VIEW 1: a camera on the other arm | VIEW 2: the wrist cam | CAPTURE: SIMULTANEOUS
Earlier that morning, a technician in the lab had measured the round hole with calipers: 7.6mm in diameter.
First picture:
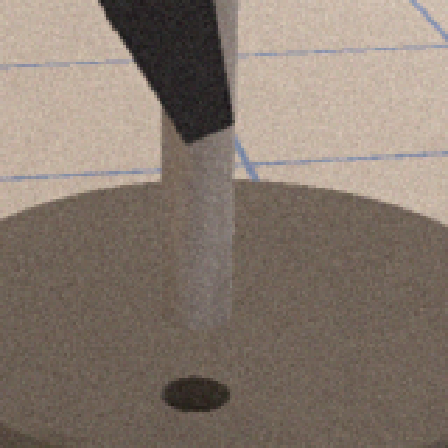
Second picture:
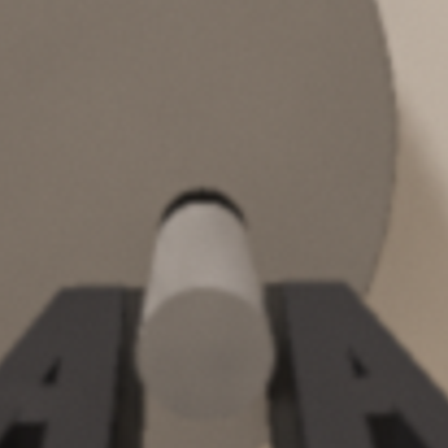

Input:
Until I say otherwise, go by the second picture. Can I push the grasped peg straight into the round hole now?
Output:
Yes. It's lined up and straight, so push it straight in.
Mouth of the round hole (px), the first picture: (195, 394)
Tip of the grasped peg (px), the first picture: (196, 313)
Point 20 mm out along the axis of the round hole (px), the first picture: (197, 224)
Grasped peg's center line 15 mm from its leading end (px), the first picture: (197, 179)
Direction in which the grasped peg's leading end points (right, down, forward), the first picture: [-0.02, 0.84, 0.55]
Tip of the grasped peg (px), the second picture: (203, 249)
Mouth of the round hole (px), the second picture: (202, 231)
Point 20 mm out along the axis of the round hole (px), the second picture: (203, 270)
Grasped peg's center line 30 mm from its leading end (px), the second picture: (204, 328)
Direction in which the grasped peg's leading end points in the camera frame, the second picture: [-0.03, -0.12, 0.99]
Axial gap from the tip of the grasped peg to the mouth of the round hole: 9.9 mm
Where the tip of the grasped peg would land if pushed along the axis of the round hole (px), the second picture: (202, 231)
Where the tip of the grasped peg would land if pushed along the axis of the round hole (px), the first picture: (195, 394)
